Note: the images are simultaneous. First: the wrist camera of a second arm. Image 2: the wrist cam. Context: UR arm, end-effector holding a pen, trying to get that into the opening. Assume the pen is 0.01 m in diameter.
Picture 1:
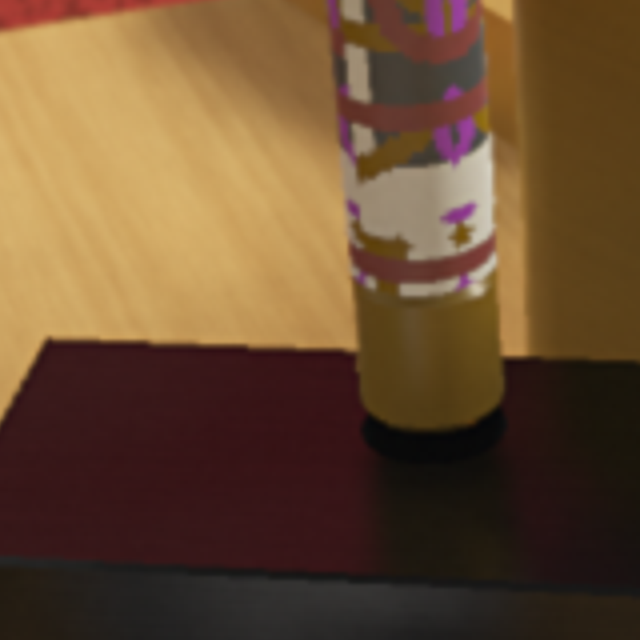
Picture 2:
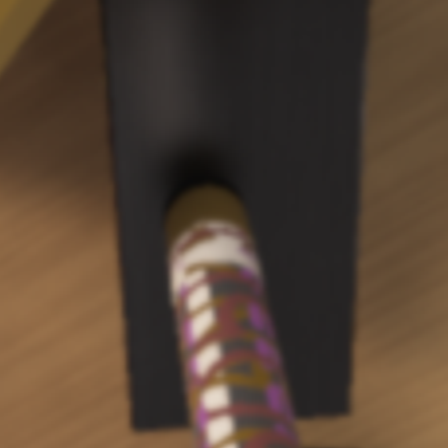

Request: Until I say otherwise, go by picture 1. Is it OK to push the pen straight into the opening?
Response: Yes. It's lined up and straight, so guide it straight in.
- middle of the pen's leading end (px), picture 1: (433,403)
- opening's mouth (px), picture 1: (434,426)
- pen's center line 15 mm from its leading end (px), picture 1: (419,209)
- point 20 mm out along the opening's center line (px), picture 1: (417,167)
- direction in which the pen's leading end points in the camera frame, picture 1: [0.03, 0.81, 0.59]
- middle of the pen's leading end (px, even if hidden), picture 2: (205,222)
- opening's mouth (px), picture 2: (204,216)
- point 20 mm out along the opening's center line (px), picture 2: (218,291)
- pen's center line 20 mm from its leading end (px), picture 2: (219,300)
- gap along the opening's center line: 1.9 mm
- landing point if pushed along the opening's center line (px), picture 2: (204,216)
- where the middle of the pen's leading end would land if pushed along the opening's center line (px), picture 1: (434,426)
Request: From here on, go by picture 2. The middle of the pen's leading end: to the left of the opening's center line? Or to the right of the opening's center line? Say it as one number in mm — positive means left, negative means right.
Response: 0.0
